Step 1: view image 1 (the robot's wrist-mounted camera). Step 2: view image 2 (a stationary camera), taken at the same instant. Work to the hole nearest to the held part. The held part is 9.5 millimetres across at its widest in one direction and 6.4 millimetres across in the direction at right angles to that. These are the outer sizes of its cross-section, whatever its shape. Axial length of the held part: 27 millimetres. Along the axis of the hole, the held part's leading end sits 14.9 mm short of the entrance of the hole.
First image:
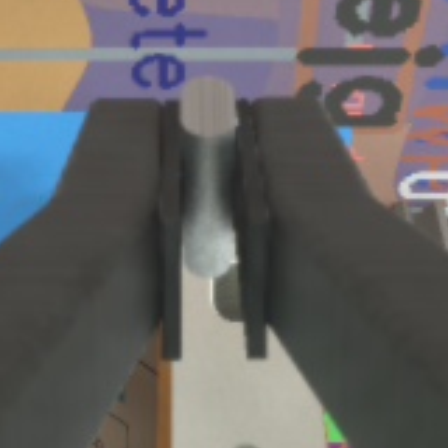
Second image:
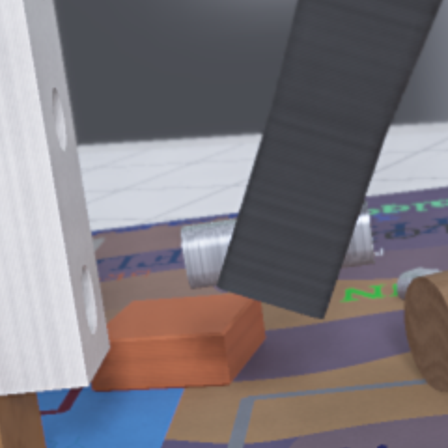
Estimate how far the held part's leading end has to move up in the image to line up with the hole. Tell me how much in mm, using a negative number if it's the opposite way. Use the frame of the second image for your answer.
-4.4
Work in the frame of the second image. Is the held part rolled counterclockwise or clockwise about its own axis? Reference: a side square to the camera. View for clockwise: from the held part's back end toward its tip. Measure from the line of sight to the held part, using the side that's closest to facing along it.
Counterclockwise
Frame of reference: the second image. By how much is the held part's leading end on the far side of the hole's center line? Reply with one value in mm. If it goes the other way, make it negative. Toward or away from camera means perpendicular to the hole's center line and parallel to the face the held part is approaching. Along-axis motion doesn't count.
+3.6
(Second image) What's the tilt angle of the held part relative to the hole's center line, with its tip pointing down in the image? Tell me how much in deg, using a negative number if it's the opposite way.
+1
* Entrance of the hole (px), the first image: (236, 290)
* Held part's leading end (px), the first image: (206, 247)
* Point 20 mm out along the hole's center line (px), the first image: (240, 201)
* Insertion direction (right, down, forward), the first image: [0.01, 0.77, 0.64]
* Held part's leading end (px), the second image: (187, 258)
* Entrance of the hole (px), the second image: (89, 299)
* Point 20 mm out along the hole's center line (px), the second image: (221, 284)
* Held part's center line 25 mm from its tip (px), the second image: (354, 233)
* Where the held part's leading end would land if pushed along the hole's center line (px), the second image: (90, 269)
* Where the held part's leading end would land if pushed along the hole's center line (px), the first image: (205, 312)
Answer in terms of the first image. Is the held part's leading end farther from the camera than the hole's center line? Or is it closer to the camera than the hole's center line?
Closer
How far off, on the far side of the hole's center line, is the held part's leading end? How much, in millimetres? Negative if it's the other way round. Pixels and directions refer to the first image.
-3.8
